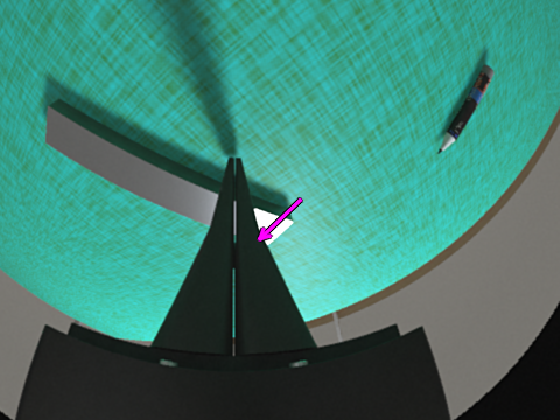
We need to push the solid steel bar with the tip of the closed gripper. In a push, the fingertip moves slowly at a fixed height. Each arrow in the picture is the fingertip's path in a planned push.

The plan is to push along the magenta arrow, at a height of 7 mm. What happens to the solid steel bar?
It slides, and turns clockwise by about 20° (seen from above).
